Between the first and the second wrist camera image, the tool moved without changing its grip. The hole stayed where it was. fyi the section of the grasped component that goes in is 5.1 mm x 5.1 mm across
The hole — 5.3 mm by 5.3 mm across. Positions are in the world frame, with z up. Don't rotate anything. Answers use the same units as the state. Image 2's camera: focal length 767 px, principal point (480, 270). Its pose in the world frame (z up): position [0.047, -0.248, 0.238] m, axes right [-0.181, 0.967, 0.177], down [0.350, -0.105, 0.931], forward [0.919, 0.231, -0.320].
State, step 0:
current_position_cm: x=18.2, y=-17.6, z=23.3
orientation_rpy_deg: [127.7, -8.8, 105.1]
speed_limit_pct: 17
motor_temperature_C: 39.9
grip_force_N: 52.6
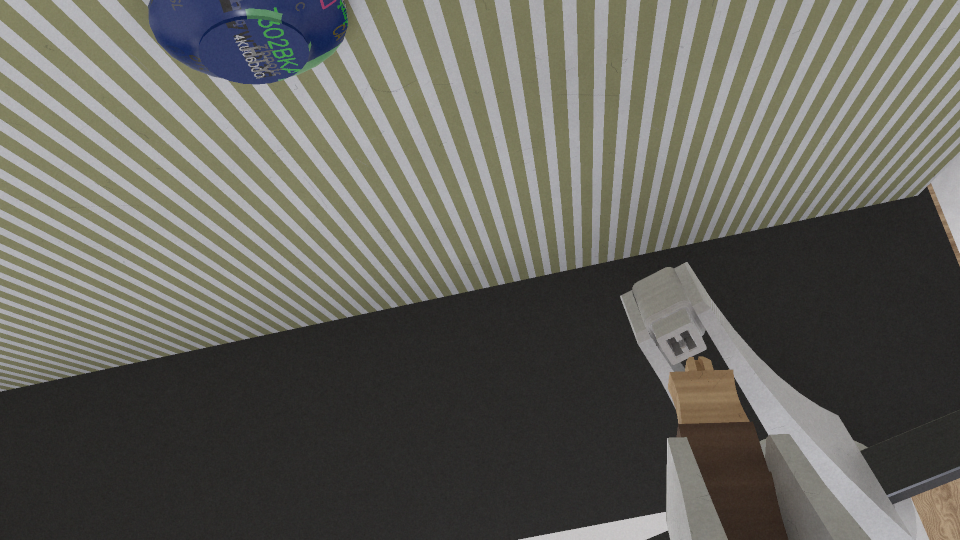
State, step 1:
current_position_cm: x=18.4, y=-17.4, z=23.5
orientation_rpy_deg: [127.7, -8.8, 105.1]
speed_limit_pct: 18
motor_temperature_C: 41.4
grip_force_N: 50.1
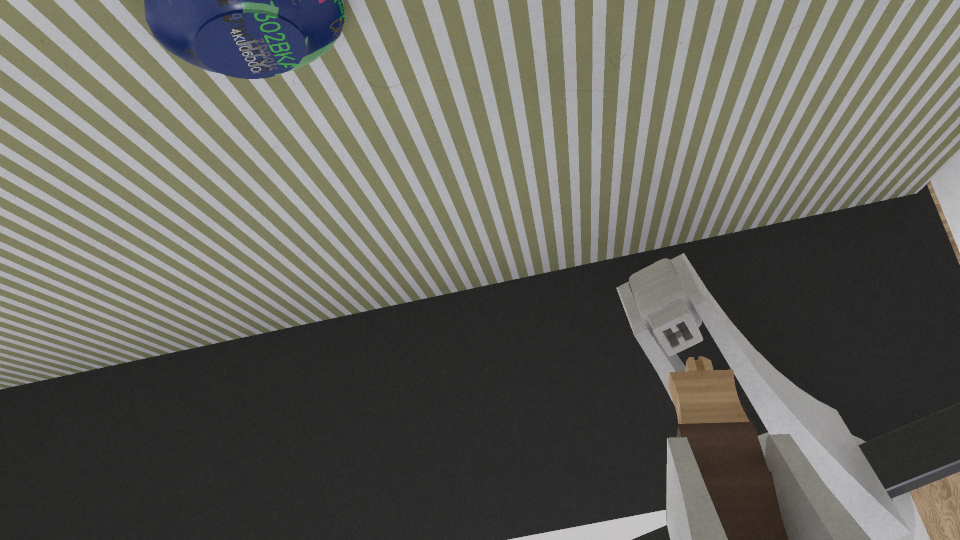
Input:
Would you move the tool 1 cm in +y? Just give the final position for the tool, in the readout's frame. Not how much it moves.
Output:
x=18.4, y=-16.4, z=23.5
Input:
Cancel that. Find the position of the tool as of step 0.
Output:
x=18.2, y=-17.6, z=23.3
